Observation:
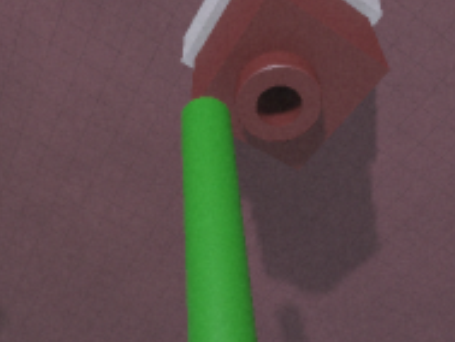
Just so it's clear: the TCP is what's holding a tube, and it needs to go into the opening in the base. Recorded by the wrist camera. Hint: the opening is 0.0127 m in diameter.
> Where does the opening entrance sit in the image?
(279, 106)
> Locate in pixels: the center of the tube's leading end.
(206, 118)
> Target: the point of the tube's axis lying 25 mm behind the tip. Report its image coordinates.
(211, 192)
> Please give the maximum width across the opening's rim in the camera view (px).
47
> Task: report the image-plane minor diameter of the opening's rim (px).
40
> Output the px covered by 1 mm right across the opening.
3.7
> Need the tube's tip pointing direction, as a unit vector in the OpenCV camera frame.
[-0.11, -0.80, 0.59]
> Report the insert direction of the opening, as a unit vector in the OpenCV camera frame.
[-0.04, -0.75, 0.66]
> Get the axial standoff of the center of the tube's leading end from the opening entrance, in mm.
11.8
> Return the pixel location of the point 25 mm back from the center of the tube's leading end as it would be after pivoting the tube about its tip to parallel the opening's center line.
(203, 184)
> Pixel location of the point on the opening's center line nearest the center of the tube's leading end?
(282, 132)
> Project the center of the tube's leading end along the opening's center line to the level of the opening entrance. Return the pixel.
(207, 92)
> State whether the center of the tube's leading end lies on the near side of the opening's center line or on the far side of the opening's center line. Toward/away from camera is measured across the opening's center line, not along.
near side
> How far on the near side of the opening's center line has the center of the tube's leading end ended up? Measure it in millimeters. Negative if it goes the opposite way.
5.2
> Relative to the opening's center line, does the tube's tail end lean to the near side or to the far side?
far side
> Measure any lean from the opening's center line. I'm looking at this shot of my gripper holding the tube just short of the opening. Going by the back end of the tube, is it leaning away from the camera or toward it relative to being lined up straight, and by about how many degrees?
Away from the camera, 5°
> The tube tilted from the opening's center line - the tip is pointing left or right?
left
